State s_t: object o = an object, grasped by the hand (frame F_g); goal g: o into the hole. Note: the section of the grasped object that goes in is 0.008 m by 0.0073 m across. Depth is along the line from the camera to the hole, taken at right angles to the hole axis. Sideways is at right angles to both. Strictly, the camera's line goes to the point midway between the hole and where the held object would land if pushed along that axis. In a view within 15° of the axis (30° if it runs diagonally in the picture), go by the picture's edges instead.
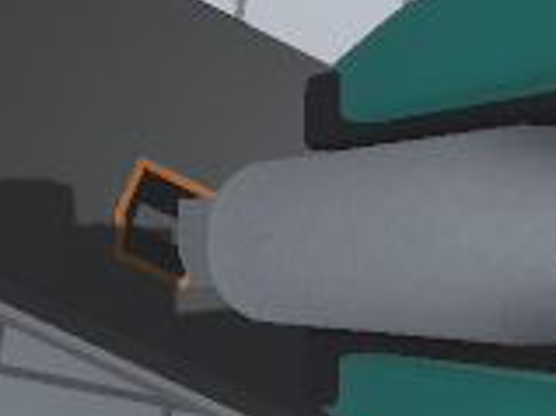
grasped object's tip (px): (219, 243)
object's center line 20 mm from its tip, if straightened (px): (297, 204)
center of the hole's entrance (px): (169, 226)
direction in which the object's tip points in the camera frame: [-0.37, -0.01, 0.93]
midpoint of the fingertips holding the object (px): (343, 240)
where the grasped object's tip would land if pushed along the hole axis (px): (191, 257)
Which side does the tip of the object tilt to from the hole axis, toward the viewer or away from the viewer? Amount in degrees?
toward, 6.2°
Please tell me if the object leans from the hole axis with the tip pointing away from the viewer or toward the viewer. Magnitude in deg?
toward, 6.2°
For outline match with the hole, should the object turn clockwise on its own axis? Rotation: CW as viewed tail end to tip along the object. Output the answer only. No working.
yes
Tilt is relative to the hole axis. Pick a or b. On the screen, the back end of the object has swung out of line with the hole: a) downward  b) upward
a
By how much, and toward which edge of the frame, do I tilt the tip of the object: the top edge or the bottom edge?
11.6° toward the bottom edge
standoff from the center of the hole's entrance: 0.0092 m
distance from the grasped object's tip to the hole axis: 0.0036 m
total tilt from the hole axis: 13.2°
